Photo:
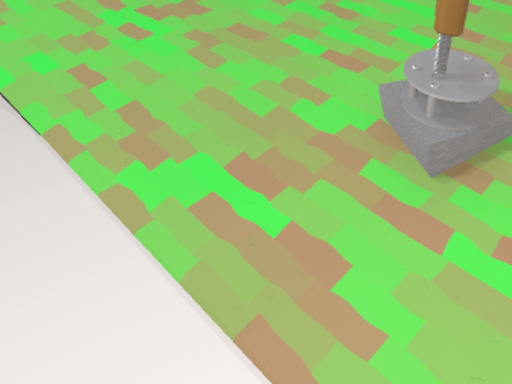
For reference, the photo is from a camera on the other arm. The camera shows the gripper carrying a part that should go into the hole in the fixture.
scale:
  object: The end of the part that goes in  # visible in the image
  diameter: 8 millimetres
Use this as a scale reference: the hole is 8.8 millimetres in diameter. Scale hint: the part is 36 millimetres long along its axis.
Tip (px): x=439, y=71
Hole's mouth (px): x=438, y=76
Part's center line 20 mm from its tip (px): x=444, y=40
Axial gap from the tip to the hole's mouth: 2.9 mm
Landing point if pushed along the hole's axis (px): x=438, y=75
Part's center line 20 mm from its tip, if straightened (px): x=444, y=41
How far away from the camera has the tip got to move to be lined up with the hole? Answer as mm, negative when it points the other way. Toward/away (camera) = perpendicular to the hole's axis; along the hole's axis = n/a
-0.8
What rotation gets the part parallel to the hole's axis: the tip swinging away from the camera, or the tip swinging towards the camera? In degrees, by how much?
Away, 5°
